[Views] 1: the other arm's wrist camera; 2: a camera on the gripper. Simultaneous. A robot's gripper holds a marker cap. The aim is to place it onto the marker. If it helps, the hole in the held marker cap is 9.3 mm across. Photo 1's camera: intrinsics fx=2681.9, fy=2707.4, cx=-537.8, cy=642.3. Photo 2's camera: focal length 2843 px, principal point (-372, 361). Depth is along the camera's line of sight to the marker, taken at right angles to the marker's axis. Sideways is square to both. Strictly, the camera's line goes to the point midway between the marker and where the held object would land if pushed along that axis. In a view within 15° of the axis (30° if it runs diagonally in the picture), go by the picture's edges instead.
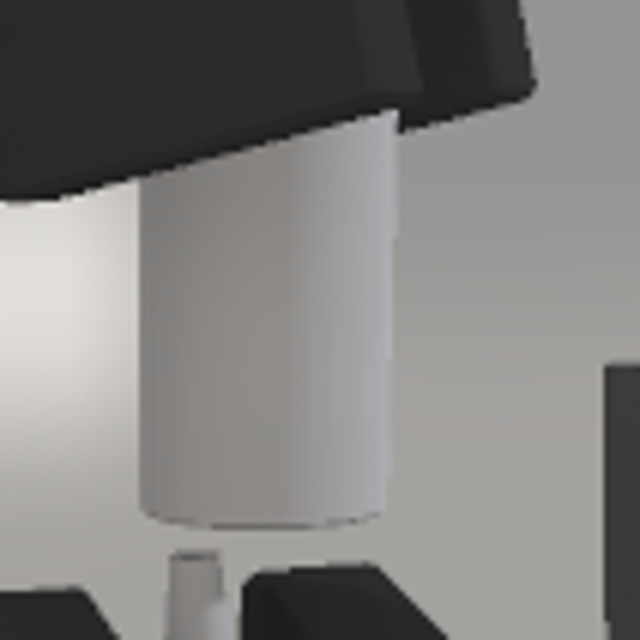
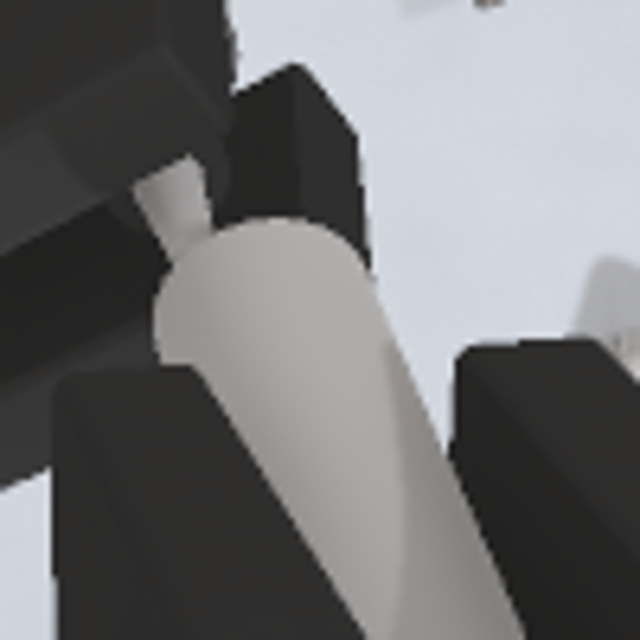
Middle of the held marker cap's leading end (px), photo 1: (260, 509)
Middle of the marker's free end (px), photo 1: (195, 555)
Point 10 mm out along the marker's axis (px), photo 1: (189, 357)
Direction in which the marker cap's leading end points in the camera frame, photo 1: [0.05, 0.98, 0.21]
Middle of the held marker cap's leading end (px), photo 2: (260, 307)
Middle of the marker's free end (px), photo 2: (196, 260)
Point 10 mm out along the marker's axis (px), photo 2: (232, 356)
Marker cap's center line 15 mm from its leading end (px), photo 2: (320, 468)
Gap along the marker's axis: 1.8 mm
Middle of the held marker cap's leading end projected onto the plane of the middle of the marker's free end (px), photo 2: (254, 291)
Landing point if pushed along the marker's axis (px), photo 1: (261, 544)
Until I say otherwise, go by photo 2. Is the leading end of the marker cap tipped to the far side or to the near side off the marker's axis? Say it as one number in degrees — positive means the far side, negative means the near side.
-2.0
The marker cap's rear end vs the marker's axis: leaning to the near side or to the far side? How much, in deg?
2.0° to the far side
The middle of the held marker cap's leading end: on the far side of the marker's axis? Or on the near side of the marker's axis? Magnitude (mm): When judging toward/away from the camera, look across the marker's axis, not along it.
3.3 mm to the far side
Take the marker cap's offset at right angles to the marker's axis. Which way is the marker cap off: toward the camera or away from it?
Away from the camera, 3.3 mm.
